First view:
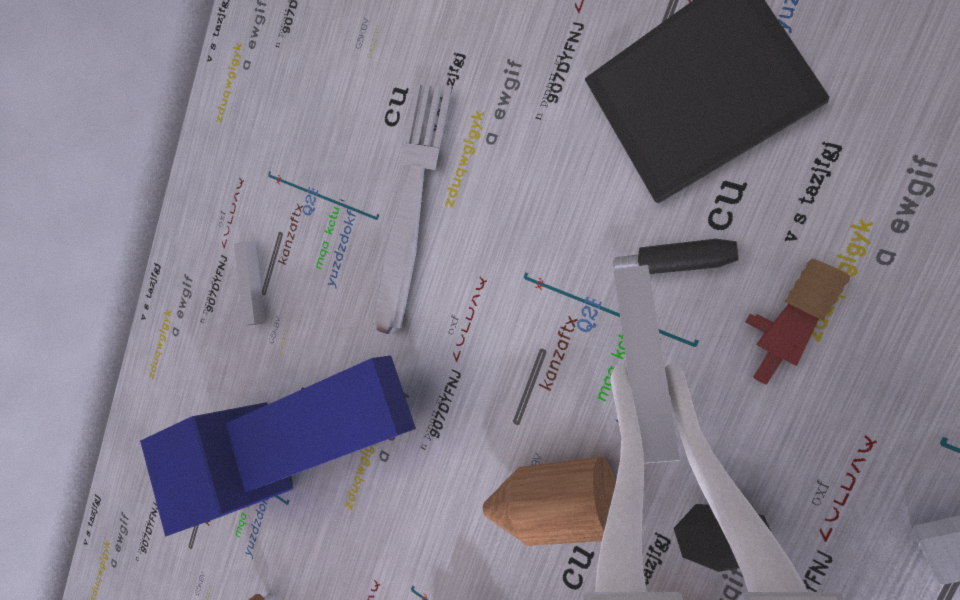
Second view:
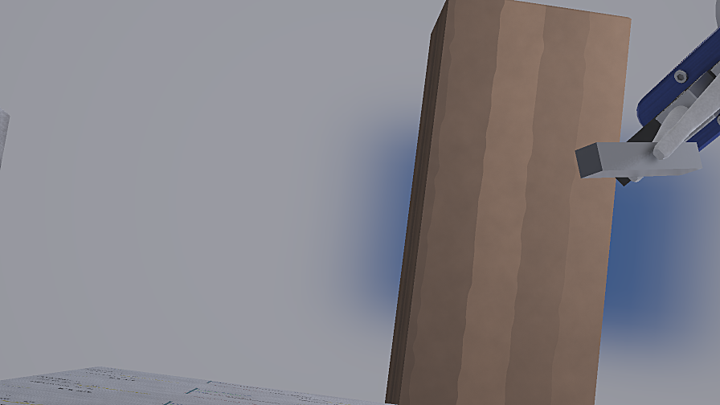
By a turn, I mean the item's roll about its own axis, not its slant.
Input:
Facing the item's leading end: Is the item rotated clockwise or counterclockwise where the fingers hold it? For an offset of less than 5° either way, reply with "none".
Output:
Clockwise
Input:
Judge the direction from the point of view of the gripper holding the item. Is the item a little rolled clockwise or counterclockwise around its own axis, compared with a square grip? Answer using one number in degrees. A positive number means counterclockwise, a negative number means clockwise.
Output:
17
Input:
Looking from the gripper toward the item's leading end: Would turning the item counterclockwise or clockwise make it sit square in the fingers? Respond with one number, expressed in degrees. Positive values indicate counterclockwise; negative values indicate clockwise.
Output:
-17
